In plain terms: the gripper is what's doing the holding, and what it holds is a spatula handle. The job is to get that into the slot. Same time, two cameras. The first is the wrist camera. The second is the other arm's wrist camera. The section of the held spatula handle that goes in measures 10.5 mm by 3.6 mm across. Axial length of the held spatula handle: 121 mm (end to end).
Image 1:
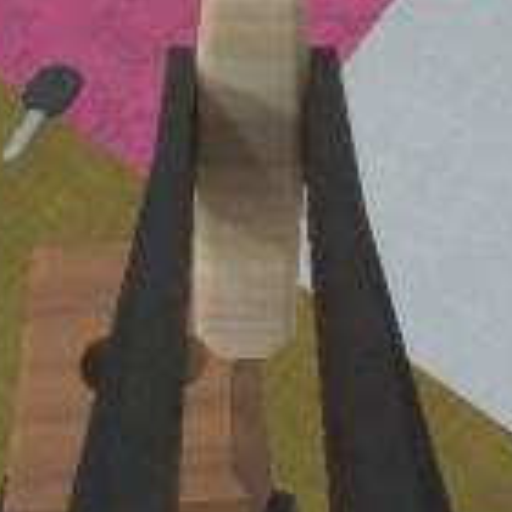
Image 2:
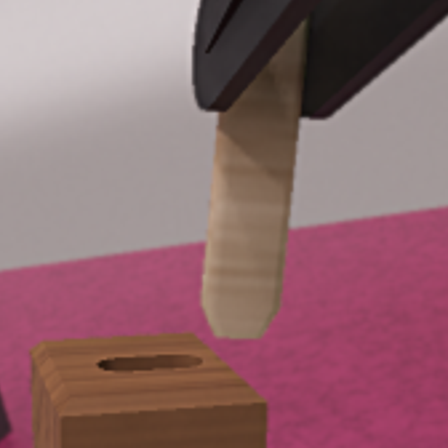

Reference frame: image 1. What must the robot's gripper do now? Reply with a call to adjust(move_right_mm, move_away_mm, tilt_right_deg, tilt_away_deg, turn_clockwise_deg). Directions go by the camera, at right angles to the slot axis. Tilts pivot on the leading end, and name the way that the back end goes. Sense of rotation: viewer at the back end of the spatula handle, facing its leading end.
adjust(-10.9, 3.2, -5, 1, -1)
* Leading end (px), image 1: [245, 350]
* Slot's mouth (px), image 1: [143, 361]
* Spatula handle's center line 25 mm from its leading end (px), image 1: [249, 199]
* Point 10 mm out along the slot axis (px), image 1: [132, 306]
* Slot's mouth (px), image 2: [150, 362]
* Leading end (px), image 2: [237, 336]
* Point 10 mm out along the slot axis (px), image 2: [149, 286]
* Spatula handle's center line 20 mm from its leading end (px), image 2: [252, 180]
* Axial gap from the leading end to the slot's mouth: 3 mm
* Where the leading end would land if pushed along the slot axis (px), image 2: [237, 360]
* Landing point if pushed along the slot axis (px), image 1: [247, 367]
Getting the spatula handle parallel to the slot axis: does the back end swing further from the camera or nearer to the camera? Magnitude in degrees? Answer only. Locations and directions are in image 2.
Nearer, 1°
